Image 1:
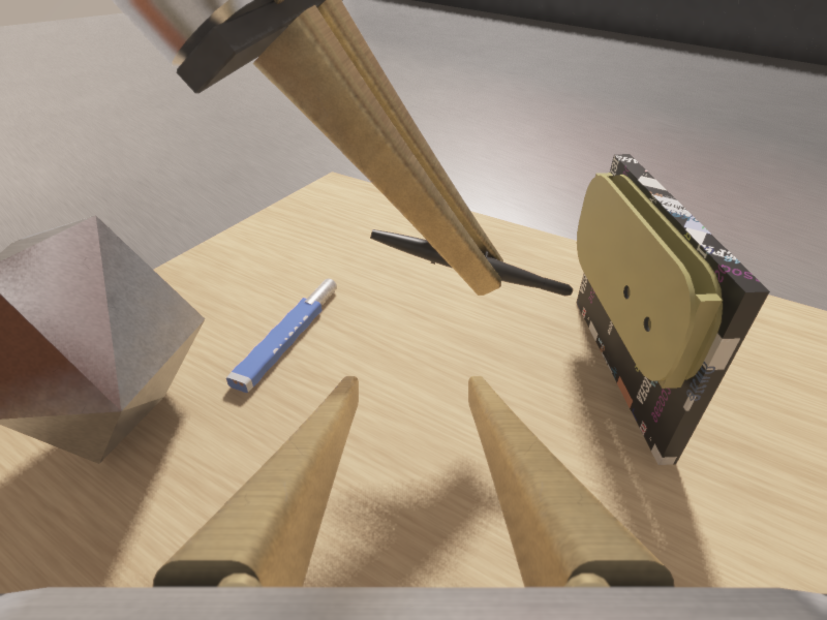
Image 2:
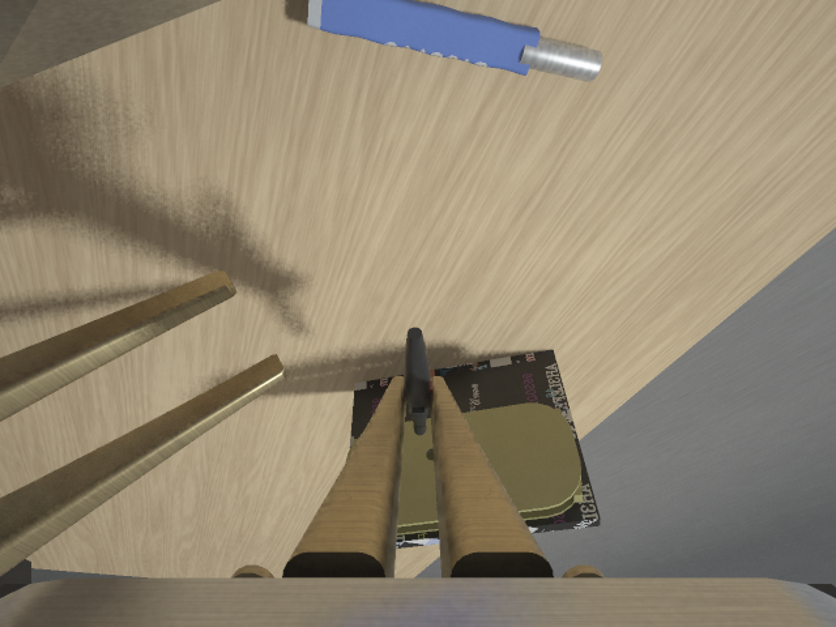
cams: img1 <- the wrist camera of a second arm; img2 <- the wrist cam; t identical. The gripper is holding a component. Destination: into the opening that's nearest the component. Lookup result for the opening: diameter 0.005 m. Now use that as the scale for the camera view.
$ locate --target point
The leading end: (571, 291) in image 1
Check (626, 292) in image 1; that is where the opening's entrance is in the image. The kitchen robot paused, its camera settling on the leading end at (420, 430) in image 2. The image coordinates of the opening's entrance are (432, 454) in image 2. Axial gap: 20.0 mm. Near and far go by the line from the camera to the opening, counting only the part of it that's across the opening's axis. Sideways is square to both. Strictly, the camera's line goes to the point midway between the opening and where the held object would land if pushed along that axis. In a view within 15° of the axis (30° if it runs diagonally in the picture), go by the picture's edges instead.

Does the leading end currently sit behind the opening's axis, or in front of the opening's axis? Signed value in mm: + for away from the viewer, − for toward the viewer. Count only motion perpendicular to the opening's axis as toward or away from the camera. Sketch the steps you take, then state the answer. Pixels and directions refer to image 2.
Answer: Image 2: leading end at (420, 430), opening at (432, 454)
Image 1: leading end at (571, 291), opening at (626, 292)
Let g be the gap along the axis, d the offset away from image 2's camera, and s the offset to the right in image 2
s ≈ -0.4 mm
In image 2 it looks 9.2 mm out along the axis: 0.5 g + 0.87 d = 9.2
In image 1 it looks 17.8 mm out along the axis: 0.9 g + 0.12 d + 0.41 s = 17.8
Solving: g = 20.1 mm, d = -1.0 mm
Answer: -1.0
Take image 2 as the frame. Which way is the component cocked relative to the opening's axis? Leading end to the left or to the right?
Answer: Left
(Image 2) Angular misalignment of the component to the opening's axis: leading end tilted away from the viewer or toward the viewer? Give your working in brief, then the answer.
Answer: Leading end at (420, 430)
50 mm back along its center line: (416, 373)
If it were straight, that would be at (378, 343)
The difference has a component of 38.1 px toward the viewer
At about 2.69 px/mm, that's 38.1 / 2.69 = 14.2 mm
Its back end leans asin(14.2 / 50) = 16° that way, so its leading end points away from the viewer
Answer: Away
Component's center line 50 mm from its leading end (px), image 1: (434, 252)
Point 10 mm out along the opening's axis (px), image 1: (599, 293)
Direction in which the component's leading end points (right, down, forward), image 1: [0.96, 0.28, 0.02]
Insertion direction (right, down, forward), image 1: [1.00, -0.03, 0.05]
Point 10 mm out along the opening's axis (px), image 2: (426, 441)
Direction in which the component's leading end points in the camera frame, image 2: [0.02, 0.52, 0.86]
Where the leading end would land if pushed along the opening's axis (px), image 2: (432, 456)
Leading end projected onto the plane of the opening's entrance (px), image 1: (627, 290)
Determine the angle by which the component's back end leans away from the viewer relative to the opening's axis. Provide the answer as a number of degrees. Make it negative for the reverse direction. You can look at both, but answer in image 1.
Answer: 2
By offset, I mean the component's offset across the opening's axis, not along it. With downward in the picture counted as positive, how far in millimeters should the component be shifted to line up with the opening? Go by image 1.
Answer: +0.8 mm
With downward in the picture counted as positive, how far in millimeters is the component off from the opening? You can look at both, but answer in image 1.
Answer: -0.8 mm
